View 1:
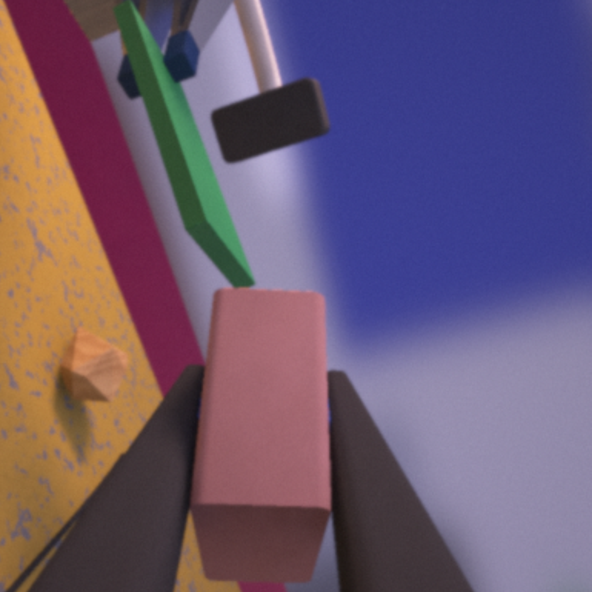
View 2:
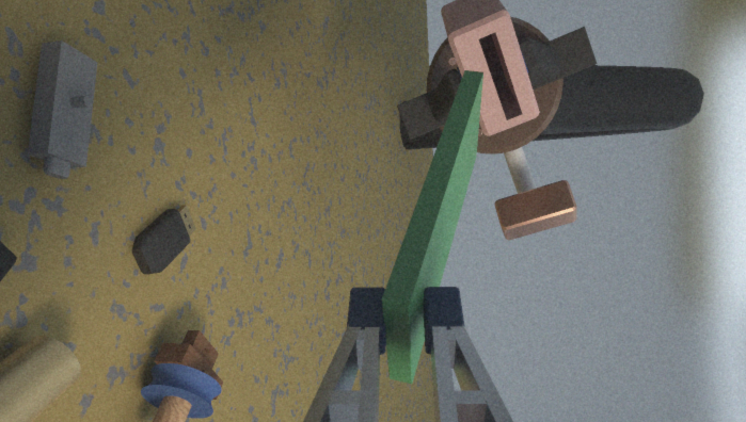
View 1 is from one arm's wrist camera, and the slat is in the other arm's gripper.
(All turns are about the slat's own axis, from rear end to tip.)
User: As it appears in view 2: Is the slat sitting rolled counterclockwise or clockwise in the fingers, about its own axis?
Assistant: counterclockwise
